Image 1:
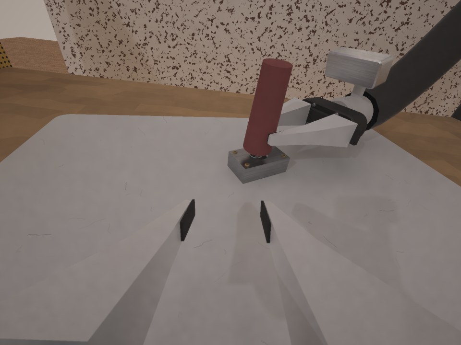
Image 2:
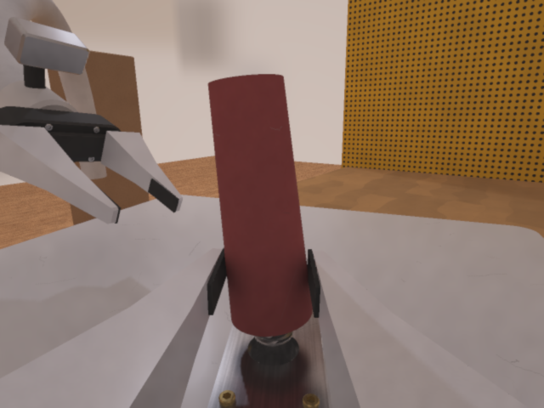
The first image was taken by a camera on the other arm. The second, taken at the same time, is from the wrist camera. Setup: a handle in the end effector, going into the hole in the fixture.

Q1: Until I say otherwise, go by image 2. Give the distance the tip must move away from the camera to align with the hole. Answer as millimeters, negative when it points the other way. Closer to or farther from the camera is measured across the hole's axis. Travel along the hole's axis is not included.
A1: -6

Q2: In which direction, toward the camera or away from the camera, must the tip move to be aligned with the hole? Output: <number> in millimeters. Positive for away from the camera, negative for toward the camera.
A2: -6

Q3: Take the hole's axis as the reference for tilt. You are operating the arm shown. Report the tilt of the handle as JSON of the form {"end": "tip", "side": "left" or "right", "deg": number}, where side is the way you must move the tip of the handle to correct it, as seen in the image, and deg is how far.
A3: {"end": "tip", "side": "left", "deg": 5}

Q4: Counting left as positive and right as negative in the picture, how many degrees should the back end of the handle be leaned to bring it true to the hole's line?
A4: -5°

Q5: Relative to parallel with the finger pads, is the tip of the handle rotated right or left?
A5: Right

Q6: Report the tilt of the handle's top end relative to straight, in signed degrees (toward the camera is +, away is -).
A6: -2°

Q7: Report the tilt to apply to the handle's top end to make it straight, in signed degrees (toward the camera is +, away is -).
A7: +2°
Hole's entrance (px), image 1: (259, 154)
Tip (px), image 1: (255, 154)
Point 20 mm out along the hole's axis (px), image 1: (262, 139)
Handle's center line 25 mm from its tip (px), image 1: (260, 135)
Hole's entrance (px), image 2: (273, 347)
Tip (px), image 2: (274, 334)
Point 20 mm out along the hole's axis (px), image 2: (272, 300)
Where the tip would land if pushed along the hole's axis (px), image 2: (274, 337)
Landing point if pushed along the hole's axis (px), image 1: (255, 155)
